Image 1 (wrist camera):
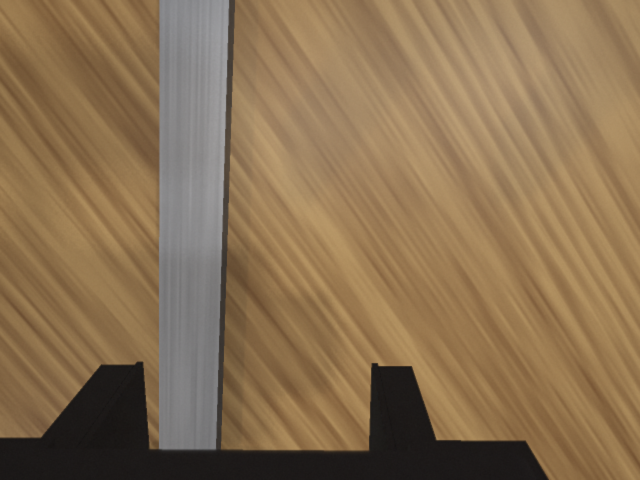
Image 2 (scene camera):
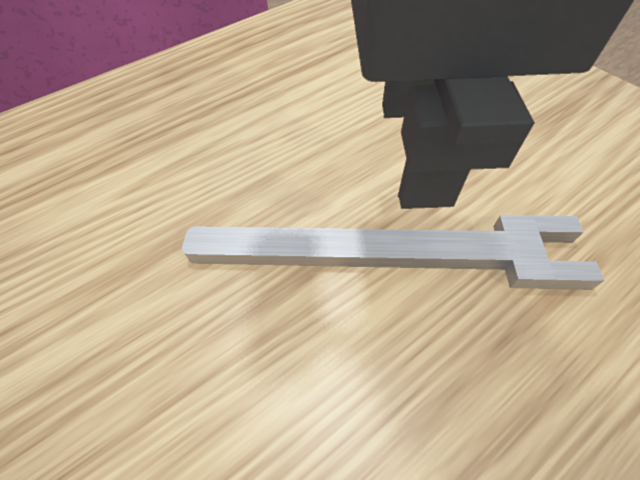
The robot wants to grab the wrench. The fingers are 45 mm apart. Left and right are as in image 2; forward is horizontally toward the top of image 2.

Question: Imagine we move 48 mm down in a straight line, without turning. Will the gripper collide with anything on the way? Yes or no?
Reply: Yes
